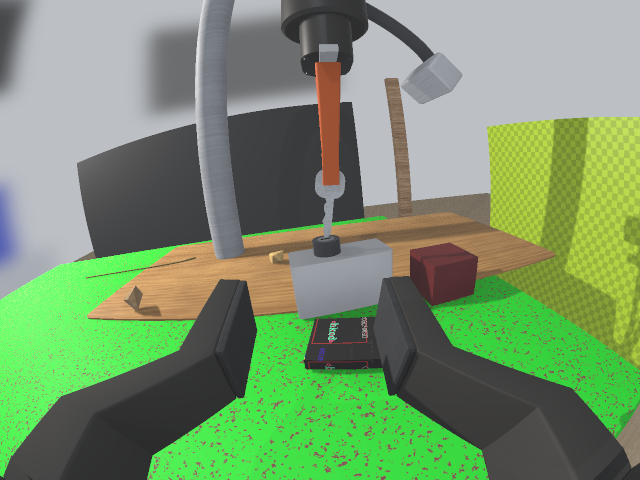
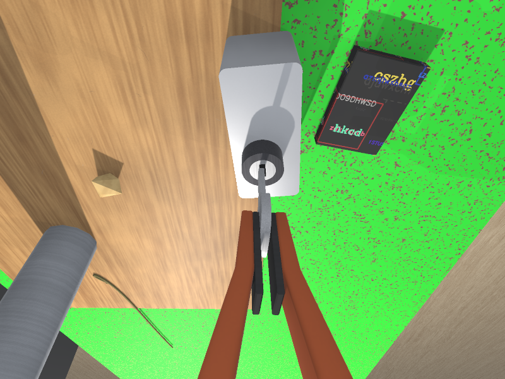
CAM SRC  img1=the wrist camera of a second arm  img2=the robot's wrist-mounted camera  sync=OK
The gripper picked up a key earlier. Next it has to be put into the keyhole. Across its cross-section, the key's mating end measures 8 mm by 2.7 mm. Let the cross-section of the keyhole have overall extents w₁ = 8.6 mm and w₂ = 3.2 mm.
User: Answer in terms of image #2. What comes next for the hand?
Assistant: Tilt the key's back end 11.0° away from the camera, pivoting on its leading end. Twist it 10.1° counterclockwise, as seen from its back end. Move the key 1.0 mm right. Then slide it straight in.

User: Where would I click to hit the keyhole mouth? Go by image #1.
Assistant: (325, 238)

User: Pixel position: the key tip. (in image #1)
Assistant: (325, 236)

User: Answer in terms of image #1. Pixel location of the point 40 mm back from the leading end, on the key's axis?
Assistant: (329, 188)

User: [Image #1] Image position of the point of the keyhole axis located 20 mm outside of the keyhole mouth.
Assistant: (323, 214)

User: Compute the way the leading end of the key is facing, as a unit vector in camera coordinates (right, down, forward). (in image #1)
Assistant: [-0.07, 0.97, 0.25]

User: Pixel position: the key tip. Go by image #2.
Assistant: (260, 172)

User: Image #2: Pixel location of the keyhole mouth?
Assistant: (262, 170)

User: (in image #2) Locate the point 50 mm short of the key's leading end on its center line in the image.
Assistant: (263, 235)

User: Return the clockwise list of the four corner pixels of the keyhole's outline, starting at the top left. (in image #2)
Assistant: (259, 164), (265, 164), (266, 176), (260, 176)

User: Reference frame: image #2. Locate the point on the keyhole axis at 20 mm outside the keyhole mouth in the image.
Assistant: (263, 197)

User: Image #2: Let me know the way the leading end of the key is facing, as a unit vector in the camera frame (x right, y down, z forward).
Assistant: [0.00, -0.54, 0.84]

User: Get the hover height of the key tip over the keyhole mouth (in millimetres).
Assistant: 1.3 mm

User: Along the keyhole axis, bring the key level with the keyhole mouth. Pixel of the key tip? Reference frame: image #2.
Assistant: (260, 170)

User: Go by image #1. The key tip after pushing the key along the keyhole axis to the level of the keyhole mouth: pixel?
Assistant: (325, 238)
